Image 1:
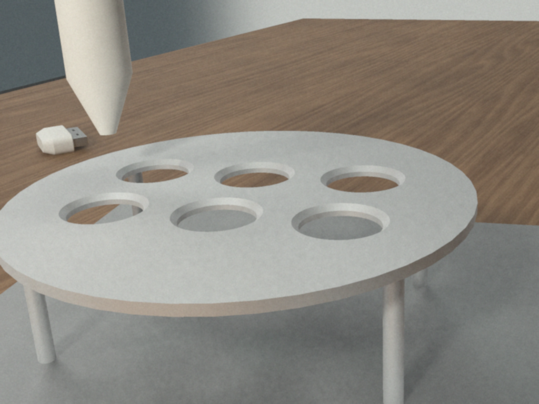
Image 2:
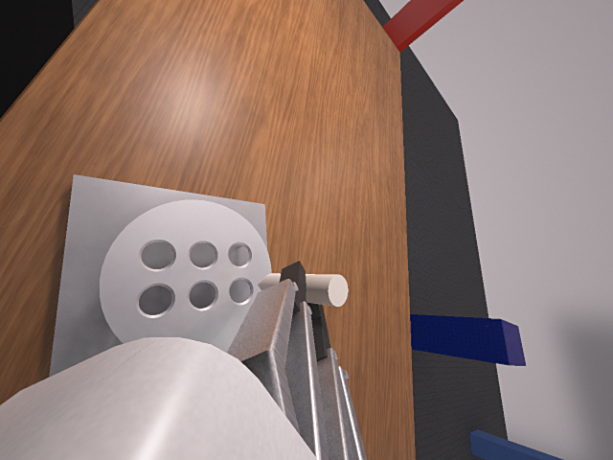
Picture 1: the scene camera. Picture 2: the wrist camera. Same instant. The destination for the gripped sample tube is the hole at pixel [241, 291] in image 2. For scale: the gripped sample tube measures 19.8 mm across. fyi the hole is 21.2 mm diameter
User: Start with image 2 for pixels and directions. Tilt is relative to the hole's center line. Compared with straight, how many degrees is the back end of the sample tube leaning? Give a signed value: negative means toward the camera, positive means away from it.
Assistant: +3°

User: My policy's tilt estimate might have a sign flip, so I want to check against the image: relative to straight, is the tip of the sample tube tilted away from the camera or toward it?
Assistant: The tip is tilted toward the camera.

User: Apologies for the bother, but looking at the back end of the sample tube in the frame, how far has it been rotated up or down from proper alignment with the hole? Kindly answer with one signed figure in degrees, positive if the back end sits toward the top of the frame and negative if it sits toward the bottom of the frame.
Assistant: -5°

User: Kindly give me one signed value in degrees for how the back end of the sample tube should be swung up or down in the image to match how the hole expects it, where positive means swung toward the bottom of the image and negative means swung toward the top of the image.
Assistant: -5°

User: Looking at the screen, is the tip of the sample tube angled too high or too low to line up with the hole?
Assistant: Too high

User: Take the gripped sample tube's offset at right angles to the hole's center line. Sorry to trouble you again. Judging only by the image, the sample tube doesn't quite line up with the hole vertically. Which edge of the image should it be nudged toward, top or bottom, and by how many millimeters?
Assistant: Bottom, 4.6 mm

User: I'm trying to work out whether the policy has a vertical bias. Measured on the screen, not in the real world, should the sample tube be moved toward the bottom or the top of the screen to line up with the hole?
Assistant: Bottom

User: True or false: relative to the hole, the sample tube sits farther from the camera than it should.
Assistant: True

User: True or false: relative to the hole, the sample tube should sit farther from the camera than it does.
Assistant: False
